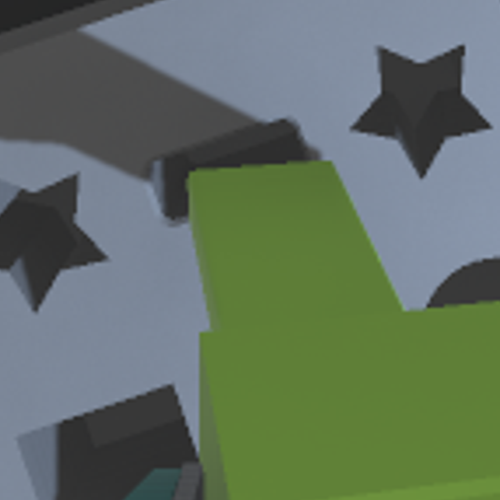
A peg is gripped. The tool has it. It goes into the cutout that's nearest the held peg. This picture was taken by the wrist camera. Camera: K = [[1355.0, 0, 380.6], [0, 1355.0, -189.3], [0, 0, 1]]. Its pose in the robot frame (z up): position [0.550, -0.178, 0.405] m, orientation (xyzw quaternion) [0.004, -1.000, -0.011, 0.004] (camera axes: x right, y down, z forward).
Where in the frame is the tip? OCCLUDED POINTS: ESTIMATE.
(261, 188)

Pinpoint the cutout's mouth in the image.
(227, 170)

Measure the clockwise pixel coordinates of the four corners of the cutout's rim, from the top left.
(144, 166), (290, 116), (310, 175), (164, 224)

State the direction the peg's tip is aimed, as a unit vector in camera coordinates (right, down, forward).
[-0.22, -0.14, 0.97]

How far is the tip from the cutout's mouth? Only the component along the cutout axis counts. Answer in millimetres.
4.4 mm

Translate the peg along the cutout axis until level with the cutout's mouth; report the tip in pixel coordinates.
(263, 181)

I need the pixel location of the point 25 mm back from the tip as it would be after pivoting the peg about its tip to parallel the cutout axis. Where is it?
(248, 237)

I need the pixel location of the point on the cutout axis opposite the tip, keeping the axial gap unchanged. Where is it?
(224, 178)

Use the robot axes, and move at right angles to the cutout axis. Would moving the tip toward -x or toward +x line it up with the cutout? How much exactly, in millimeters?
6.4 mm +x

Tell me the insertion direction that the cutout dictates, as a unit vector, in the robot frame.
[0.00, 0.00, -1.00]

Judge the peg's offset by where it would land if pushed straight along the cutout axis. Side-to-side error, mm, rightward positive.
6.7 mm

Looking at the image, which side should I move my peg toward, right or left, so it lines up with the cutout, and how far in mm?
Left, 6.7 mm

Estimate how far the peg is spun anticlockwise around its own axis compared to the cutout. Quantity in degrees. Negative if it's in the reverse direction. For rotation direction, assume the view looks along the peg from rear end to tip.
-19

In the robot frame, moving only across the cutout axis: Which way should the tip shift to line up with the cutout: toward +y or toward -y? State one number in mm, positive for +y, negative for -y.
-1.8

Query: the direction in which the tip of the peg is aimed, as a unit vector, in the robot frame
[0.21, -0.12, -0.97]

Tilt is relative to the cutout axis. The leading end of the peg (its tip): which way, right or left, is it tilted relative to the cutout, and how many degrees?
Left, 14°

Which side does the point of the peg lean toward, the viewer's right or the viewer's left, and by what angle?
The viewer's left, 14°

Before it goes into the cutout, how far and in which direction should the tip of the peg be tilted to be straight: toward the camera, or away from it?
3° away from the camera

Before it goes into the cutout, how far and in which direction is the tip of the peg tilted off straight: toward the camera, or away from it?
3° toward the camera

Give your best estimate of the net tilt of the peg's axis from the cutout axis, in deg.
14
